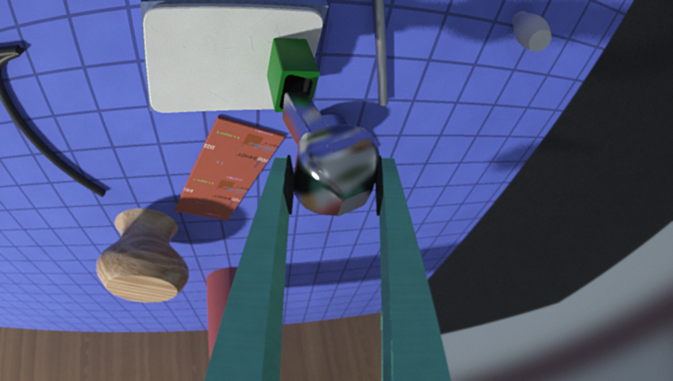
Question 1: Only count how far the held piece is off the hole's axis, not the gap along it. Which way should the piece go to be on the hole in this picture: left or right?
right
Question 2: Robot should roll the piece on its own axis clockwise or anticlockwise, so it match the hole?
clockwise
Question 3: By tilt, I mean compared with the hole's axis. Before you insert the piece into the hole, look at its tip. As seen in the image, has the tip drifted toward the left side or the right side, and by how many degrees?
The left side, 13 degrees
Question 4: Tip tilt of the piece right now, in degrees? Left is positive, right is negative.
+13°
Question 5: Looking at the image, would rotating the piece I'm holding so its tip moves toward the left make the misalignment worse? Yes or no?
Yes
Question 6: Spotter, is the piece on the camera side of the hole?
No
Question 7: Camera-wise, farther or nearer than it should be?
Farther
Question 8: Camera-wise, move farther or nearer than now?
Nearer
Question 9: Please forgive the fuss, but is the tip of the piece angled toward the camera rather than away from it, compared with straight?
Yes
